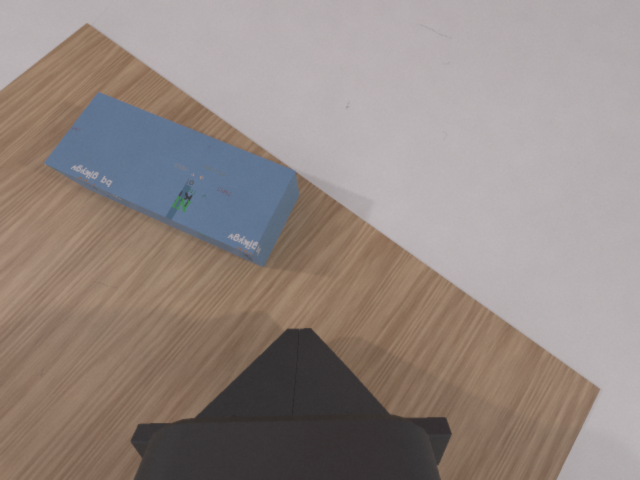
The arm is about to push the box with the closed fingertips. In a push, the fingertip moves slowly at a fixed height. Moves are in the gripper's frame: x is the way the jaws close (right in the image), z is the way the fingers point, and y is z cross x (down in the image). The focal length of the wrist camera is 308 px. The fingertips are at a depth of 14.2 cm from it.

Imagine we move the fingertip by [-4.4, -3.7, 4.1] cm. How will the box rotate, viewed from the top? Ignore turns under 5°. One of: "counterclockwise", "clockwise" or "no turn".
counterclockwise

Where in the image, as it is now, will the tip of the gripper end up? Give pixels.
[213, 223]
